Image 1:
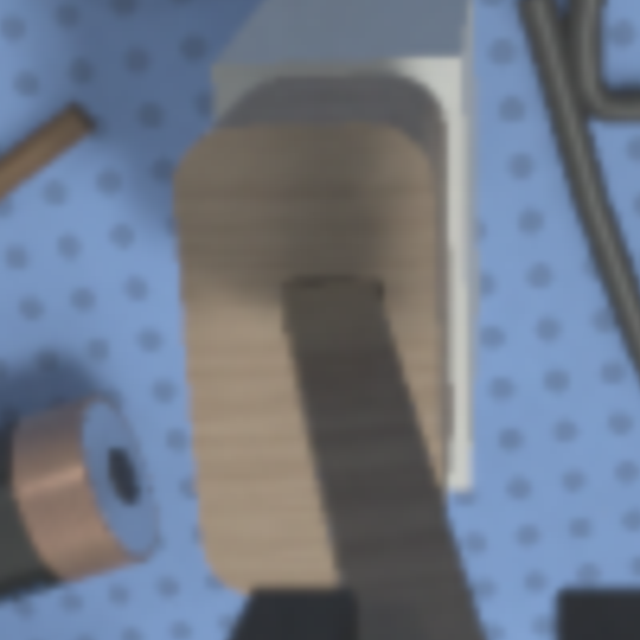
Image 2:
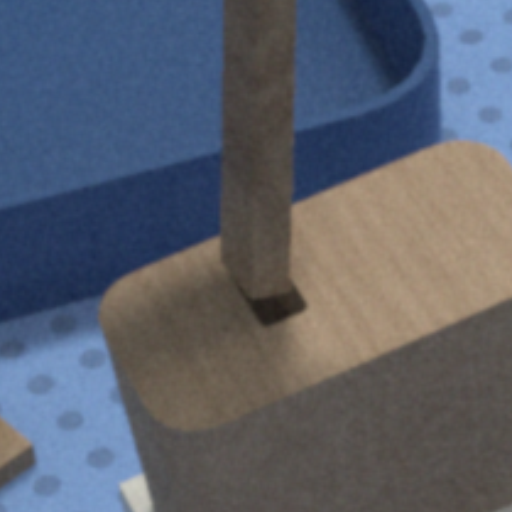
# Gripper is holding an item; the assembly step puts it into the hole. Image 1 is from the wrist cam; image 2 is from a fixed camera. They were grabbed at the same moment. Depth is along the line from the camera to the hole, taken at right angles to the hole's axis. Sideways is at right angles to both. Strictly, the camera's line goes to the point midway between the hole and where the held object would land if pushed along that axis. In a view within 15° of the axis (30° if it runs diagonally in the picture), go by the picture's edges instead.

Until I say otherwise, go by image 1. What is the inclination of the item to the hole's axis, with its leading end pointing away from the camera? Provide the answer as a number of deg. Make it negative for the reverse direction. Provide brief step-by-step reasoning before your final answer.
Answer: Leading end at (329,303)
50 mm back along its center line: (406,601)
If it were straight, that would be at (265,471)
The difference has a component of 88.9 px away from the camera
At about 10.99 px/mm, that's 88.9 / 10.99 = 8.1 mm
Its tail end leans asin(8.1 / 50) = 9° that way, so its leading end points towards the camera
Final answer: -9

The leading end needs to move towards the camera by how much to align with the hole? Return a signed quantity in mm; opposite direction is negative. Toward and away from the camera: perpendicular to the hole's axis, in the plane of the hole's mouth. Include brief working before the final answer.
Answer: Image 1: leading end at (329,303), hole at (332,306)
Image 2: leading end at (254,275), hole at (268,289)
Let g be the gap along the axis, d the offset away from image 1's camera, and s the offset to the right in image 1
s ≈ -0.4 mm
In image 1 it looks -0.3 mm out along the axis: 0.29 g + 0.96 d = -0.3
In image 2 it looks 2.0 mm out along the axis: 0.69 g - 0.1 d + 0.72 s = 2.0
Solving: g = 3.1 mm, d = -1.3 mm
Final answer: -1.3

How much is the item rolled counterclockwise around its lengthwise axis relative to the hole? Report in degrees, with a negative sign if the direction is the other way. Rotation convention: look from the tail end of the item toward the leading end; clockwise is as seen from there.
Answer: -1

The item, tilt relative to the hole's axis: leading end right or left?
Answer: left
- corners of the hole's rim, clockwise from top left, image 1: (278,280), (383,277), (385,333), (281,335)
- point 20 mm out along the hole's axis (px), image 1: (311,361)
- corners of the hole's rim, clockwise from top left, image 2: (226,269), (272,249), (310,308), (263,329)
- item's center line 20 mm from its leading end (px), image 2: (257,129)
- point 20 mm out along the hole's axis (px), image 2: (243,175)
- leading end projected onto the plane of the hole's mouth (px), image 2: (258,292)
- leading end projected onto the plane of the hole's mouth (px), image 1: (332,295)
